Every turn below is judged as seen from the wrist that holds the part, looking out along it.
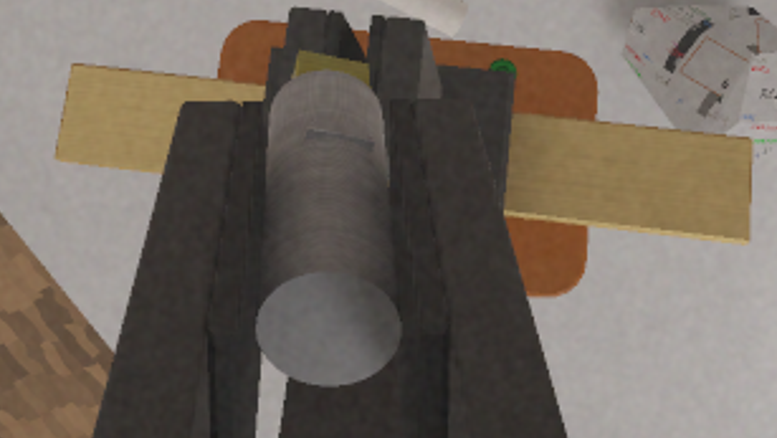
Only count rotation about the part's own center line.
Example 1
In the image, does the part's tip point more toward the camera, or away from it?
away
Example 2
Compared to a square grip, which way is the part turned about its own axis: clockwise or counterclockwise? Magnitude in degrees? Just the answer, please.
clockwise, 14°
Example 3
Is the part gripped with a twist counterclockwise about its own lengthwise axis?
no
